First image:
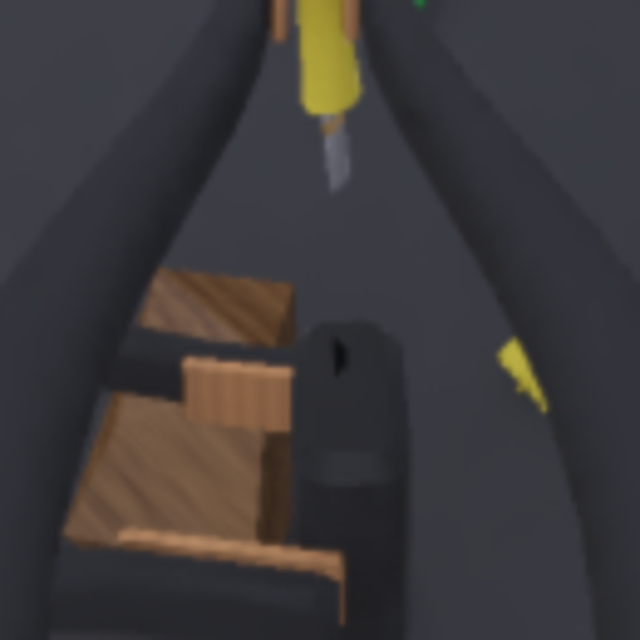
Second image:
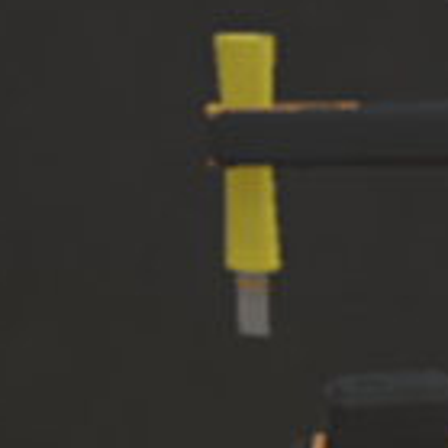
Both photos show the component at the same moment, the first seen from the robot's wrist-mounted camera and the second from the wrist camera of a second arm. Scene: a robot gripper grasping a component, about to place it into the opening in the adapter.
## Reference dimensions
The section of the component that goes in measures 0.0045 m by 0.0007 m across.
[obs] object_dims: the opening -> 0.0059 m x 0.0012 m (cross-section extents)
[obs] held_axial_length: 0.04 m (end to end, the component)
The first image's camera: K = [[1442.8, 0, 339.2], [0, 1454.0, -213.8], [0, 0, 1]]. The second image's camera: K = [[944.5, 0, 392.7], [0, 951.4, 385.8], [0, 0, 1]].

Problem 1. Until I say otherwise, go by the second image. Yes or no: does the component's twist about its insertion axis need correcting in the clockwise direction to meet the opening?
No

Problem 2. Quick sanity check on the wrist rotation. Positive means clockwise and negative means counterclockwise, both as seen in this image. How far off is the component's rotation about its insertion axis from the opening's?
24°

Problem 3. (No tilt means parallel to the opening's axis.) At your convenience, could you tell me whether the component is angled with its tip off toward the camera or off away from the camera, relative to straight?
Away

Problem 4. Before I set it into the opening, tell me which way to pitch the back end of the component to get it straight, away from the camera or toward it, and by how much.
Away from the camera by 5°

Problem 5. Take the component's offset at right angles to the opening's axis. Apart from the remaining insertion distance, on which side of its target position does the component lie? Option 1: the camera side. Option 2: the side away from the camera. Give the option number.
1
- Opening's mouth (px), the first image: (340, 356)
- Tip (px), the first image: (342, 181)
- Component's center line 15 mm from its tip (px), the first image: (327, 54)
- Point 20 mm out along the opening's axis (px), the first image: (339, 174)
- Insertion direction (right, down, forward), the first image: [0.01, 0.95, 0.31]
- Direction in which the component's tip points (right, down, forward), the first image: [0.10, 0.94, 0.31]
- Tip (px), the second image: (255, 333)
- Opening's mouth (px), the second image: (370, 383)
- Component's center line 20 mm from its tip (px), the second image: (249, 195)
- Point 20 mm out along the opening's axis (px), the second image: (369, 250)
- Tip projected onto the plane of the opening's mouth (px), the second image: (257, 387)
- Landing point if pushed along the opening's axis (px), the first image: (342, 249)

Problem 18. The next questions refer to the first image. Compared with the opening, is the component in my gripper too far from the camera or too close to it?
It's too far from the camera.

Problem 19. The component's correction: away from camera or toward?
Toward the camera.

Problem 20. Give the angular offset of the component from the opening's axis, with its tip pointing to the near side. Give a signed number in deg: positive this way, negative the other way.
-1
